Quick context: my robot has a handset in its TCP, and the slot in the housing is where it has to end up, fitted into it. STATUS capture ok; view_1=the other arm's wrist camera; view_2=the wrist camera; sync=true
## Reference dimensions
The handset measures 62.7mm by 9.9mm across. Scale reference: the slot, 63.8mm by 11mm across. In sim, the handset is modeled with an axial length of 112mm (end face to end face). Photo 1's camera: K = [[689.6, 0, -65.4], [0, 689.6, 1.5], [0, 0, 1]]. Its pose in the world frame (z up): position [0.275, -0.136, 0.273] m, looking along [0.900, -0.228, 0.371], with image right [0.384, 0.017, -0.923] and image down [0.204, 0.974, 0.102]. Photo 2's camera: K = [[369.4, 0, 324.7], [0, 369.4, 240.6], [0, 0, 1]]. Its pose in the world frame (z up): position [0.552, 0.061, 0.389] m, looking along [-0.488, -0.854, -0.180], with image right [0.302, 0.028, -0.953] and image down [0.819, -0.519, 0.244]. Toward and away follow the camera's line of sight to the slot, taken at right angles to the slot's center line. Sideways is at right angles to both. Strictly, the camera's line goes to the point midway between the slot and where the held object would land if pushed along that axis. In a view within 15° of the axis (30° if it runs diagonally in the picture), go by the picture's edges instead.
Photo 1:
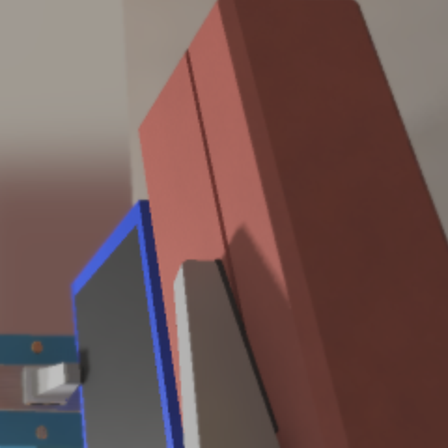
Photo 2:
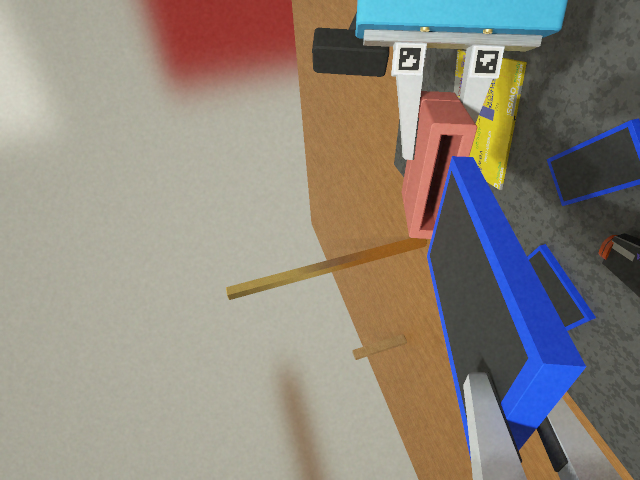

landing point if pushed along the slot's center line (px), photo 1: [216, 308]
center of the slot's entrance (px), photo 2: [439, 188]
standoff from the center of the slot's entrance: 28.3 mm
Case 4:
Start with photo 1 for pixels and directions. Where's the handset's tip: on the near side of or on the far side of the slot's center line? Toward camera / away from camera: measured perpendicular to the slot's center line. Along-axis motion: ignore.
near side
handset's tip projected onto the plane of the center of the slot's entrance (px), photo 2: [438, 184]
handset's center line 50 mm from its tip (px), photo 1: [129, 353]
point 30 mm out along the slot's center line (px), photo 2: [449, 217]
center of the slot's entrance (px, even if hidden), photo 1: [220, 297]
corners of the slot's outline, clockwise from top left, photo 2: [441, 135], [462, 136], [437, 231], [420, 230]
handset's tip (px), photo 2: [447, 211]
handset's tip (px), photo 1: [177, 328]
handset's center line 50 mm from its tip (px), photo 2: [469, 277]
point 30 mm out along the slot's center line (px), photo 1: [178, 320]
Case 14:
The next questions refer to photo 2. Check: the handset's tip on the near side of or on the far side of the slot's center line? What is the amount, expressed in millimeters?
near side, 2.5 mm
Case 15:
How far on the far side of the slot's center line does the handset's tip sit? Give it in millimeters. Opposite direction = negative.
-2.5
